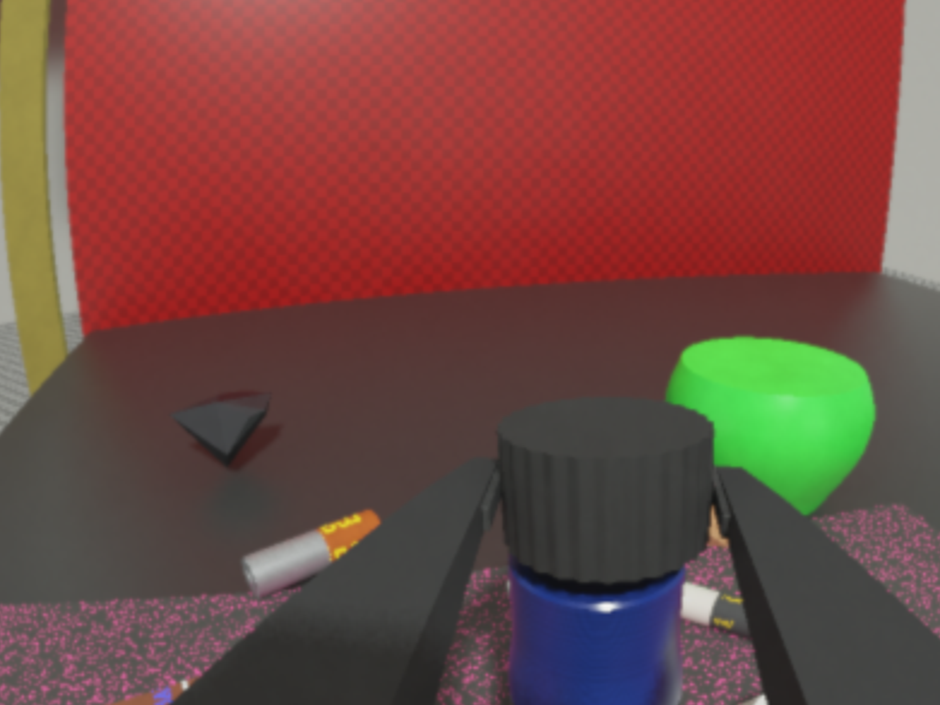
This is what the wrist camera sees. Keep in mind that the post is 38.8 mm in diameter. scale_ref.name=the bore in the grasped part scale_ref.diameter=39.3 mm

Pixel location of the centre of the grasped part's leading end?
(607, 532)
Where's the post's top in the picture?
(597, 552)
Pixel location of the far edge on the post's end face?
(598, 510)
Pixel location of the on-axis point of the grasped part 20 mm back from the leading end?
(605, 441)
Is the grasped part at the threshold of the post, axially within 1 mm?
no
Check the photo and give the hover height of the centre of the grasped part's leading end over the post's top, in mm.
6.7 mm
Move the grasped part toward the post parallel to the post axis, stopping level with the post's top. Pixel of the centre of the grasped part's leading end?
(606, 559)
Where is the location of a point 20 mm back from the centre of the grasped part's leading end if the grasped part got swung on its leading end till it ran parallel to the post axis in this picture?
(609, 445)
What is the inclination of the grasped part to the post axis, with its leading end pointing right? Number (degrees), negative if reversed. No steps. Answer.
2.2
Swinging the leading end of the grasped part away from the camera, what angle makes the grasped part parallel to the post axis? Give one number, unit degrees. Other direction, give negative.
6.3
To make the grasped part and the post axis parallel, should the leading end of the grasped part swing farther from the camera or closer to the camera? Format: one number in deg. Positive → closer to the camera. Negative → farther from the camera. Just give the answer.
-6.3
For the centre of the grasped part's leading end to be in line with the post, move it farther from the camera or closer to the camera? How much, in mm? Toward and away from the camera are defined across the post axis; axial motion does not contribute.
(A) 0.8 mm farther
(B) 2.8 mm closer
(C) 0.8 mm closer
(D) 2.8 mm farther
D
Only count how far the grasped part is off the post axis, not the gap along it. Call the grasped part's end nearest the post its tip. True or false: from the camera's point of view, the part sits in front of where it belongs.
True
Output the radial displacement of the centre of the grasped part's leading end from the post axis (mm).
3.4 mm
